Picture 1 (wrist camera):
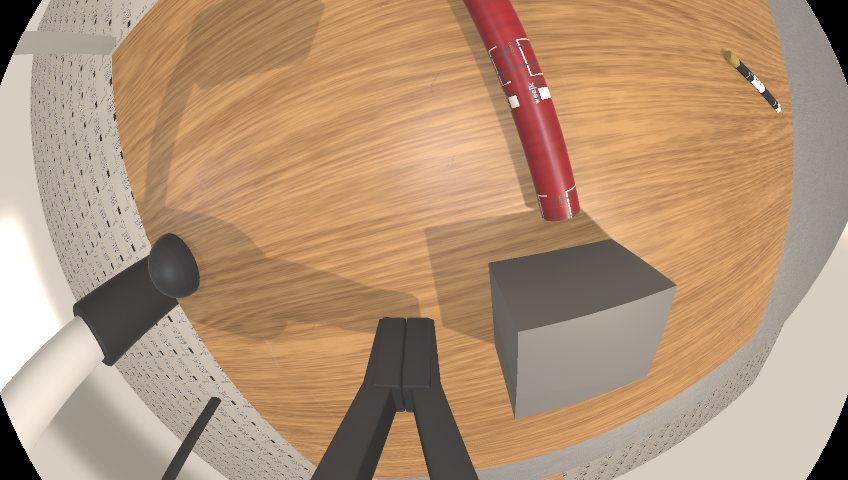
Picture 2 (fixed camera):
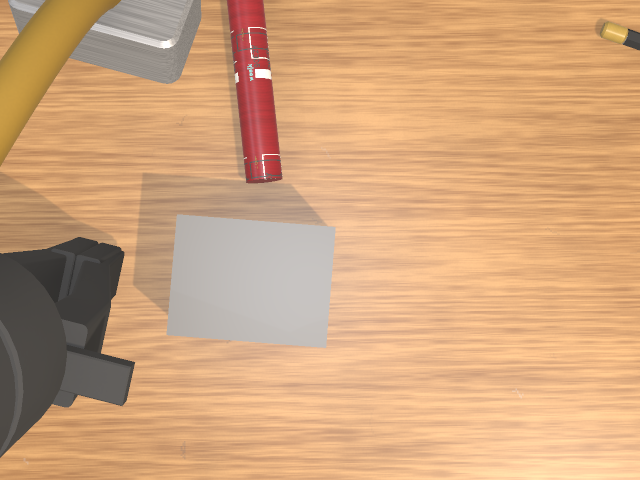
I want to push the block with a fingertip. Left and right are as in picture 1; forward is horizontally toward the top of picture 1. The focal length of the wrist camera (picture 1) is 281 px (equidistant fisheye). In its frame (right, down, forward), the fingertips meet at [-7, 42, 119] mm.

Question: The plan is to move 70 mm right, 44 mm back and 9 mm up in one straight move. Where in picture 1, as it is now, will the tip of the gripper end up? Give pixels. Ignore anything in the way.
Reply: [540, 400]

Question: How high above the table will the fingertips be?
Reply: 19 mm

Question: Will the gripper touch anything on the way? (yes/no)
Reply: yes
